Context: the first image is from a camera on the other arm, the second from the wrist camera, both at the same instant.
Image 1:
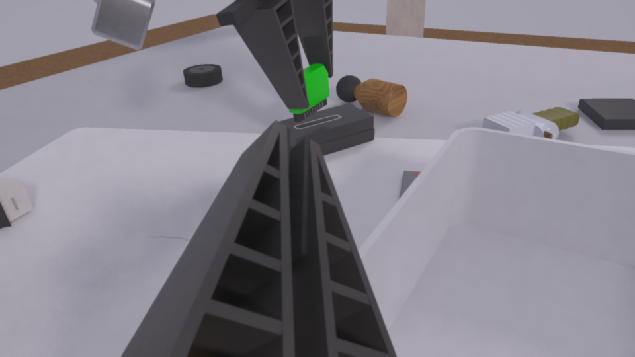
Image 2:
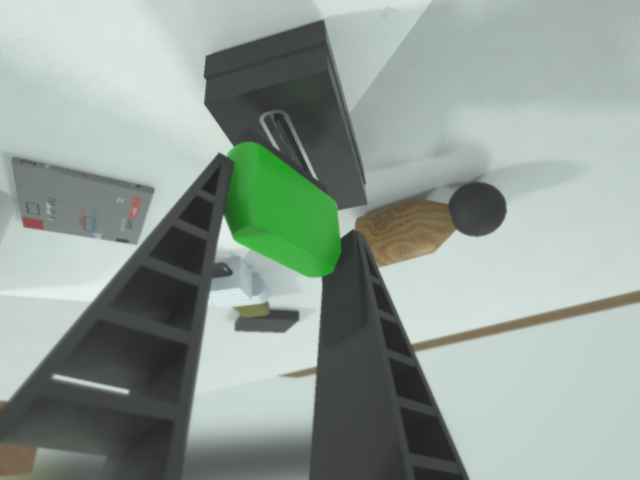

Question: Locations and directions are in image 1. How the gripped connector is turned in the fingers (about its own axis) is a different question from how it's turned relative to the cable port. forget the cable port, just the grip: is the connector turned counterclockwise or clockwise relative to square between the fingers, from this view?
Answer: clockwise
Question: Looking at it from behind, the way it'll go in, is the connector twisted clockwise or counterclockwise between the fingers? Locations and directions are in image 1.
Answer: clockwise
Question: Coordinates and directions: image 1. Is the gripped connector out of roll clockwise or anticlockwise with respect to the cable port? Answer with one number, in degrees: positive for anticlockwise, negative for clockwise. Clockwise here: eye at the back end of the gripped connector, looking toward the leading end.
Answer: +23
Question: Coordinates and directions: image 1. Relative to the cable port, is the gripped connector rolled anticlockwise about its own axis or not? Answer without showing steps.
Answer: Yes
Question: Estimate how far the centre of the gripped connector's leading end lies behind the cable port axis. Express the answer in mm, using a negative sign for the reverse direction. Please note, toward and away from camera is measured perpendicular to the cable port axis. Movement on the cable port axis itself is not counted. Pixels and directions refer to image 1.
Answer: -2.6
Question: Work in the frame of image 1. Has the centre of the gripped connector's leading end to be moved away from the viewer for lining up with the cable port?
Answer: Yes
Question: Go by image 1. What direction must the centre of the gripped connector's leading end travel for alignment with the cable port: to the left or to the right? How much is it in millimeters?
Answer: 4.2 mm right
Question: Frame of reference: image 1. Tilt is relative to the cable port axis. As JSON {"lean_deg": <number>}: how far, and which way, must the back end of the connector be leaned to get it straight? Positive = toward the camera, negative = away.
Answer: {"lean_deg": -2}
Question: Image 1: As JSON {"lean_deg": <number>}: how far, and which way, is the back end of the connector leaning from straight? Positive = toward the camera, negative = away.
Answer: {"lean_deg": 2}
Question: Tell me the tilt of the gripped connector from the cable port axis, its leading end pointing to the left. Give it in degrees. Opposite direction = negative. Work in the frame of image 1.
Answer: -3
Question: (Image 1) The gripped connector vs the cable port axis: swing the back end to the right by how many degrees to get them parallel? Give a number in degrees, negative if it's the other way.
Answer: +3
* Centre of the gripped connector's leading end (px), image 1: (311, 112)
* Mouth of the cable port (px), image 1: (318, 121)
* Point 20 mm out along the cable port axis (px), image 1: (316, 92)
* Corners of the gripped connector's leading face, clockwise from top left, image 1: (293, 121), (322, 103), (328, 104), (299, 122)
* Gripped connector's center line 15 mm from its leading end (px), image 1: (308, 90)
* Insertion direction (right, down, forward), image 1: [0.05, 0.87, 0.49]
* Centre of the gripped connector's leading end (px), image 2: (286, 165)
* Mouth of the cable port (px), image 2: (292, 154)
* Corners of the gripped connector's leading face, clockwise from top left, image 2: (234, 136), (248, 125), (329, 189), (316, 196)
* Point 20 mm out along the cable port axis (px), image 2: (295, 213)
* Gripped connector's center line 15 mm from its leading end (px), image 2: (287, 211)
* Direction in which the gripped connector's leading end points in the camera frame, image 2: [-0.05, -0.85, 0.52]
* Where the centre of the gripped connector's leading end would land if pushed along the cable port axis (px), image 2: (285, 143)
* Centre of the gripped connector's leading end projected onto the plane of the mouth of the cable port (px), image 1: (311, 123)
